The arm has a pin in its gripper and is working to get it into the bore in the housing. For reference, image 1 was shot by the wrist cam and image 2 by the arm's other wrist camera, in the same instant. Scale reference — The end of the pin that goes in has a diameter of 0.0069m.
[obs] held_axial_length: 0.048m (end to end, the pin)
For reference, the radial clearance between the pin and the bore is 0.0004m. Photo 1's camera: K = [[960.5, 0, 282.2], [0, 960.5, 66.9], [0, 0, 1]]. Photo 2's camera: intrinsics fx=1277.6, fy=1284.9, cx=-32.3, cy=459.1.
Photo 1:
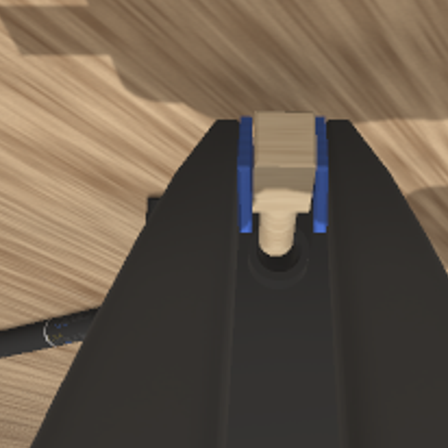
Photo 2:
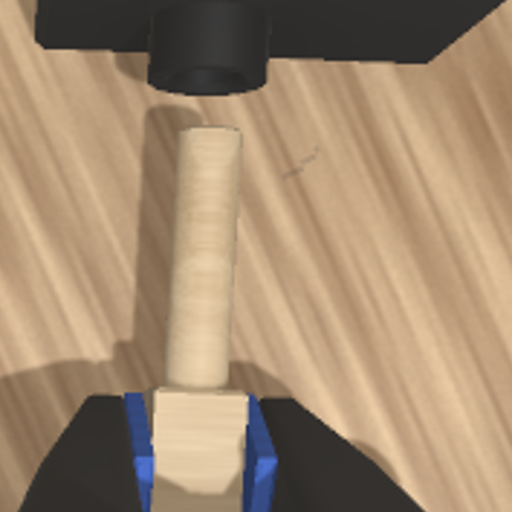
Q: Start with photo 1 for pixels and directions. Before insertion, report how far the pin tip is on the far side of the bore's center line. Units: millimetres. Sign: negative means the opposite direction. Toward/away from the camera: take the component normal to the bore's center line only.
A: 0.5

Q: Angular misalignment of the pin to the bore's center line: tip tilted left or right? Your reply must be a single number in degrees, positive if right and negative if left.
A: 0

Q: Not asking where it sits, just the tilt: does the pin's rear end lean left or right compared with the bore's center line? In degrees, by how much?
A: 0°

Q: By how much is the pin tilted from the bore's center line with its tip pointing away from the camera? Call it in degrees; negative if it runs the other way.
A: -1

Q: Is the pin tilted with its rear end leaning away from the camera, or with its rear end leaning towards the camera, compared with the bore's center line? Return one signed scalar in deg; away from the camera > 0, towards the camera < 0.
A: 1

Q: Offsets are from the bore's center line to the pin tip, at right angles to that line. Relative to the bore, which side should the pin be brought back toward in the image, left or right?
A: Right

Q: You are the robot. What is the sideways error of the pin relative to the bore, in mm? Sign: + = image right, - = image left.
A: -0.8 mm

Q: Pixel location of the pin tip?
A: (275, 240)

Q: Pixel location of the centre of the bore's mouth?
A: (278, 250)

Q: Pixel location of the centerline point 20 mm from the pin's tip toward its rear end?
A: (279, 203)

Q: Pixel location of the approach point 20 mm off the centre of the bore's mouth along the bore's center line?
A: (281, 217)

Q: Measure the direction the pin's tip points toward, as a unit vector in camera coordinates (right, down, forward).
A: [-0.04, 0.49, 0.87]

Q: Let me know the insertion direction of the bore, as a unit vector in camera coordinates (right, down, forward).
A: [-0.03, 0.48, 0.88]

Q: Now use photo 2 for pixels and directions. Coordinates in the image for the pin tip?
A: (210, 130)

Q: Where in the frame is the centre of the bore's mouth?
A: (206, 81)

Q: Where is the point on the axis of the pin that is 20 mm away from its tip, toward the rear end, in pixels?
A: (199, 316)

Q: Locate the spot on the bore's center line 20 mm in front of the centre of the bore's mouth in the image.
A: (196, 268)

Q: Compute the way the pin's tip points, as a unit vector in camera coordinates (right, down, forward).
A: [0.05, -1.00, -0.06]

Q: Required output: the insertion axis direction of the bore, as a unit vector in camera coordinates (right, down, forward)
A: [0.05, -1.00, -0.04]

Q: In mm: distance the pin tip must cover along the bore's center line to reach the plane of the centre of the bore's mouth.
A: 5.1 mm

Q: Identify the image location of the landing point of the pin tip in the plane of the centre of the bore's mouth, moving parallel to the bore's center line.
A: (213, 83)

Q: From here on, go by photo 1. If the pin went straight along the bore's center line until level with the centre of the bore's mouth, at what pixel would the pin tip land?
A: (275, 247)

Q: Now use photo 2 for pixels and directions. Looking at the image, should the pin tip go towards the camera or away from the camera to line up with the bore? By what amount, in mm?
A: 0.6 mm towards

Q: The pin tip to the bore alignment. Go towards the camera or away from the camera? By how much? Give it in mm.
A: 0.6 mm towards
